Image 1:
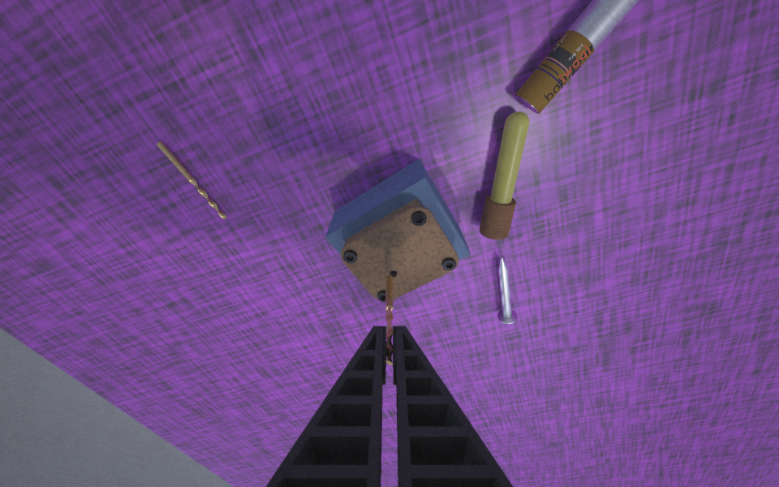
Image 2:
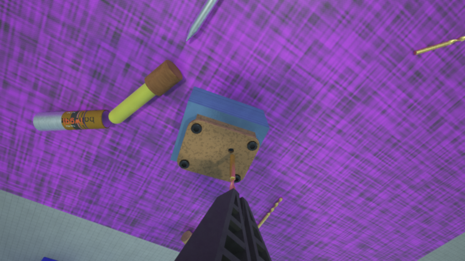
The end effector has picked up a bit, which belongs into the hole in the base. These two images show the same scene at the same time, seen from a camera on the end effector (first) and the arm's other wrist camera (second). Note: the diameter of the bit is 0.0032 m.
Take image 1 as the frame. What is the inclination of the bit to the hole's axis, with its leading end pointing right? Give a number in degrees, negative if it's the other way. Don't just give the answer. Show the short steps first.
Leading end at [389, 277]
30 mm back along its center line: [389, 323]
If it were straight, that would be at [389, 325]
The difference has a component of 0.1 px right
At about 2.56 px/mm, that's 0.1 / 2.56 = 0.0 mm
Its tail end leans asin(0.0 / 30) = 0° that way
Final answer: 0
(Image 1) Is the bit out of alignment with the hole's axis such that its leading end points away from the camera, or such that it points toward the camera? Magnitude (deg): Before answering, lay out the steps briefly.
Leading end at [389, 277]
30 mm back along its center line: [389, 323]
If it were straight, that would be at [389, 325]
The difference has a component of 1.6 px toward the camera
At about 1.83 px/mm, that's 1.6 / 1.83 = 0.9 mm
Its tail end leans asin(0.9 / 30) = 2° that way, so its leading end points away from the camera
Final answer: away, 2°
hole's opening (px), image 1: [393, 274]
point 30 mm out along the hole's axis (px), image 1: [394, 319]
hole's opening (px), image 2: [230, 150]
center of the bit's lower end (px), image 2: [232, 155]
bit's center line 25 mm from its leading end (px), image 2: [232, 183]
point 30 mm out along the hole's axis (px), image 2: [231, 182]
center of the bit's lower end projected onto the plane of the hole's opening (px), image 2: [232, 153]
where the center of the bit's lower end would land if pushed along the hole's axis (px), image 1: [389, 273]
